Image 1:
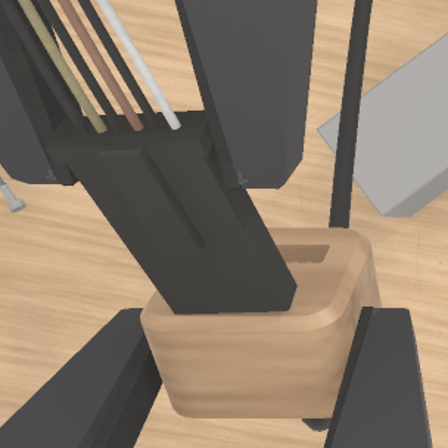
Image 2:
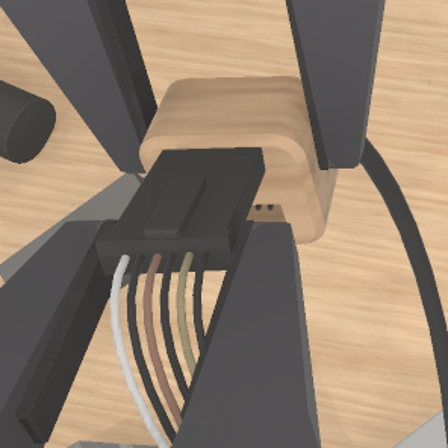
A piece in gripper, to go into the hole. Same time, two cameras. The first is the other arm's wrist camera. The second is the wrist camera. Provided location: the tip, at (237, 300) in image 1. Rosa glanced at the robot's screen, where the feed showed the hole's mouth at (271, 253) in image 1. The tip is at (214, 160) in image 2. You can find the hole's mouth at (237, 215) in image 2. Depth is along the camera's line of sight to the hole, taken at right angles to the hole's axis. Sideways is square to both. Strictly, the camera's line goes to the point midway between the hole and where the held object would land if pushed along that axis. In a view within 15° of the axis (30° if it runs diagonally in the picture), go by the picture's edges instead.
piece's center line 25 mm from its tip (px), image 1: (142, 149)
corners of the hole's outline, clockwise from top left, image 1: (221, 244), (331, 244), (322, 263), (209, 263)
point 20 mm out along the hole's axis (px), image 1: (236, 118)
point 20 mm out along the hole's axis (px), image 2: (206, 310)
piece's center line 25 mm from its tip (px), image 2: (171, 245)
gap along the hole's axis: 1.2 mm
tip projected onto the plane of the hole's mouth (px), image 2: (216, 155)
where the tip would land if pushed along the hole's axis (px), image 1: (239, 308)

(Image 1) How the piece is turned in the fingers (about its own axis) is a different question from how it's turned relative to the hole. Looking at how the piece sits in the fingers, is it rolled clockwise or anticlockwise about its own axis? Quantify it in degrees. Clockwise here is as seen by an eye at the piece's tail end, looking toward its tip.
anticlockwise, 1°

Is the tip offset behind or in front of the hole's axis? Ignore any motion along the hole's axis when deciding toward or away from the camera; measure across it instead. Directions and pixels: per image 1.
in front

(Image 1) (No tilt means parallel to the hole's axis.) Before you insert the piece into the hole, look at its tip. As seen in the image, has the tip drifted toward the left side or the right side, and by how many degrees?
The right side, 11 degrees

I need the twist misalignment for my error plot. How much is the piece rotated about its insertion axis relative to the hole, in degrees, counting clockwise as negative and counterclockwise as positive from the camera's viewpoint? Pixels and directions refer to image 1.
-2°

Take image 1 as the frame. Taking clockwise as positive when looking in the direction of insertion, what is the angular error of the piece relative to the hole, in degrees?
2°

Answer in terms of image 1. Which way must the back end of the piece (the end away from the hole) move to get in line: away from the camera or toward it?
Away from the camera

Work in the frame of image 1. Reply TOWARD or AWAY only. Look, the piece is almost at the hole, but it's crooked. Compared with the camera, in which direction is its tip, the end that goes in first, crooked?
AWAY

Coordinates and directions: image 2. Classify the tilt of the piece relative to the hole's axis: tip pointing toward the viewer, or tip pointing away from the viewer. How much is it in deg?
away, 16°

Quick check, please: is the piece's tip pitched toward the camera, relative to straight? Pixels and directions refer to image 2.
No
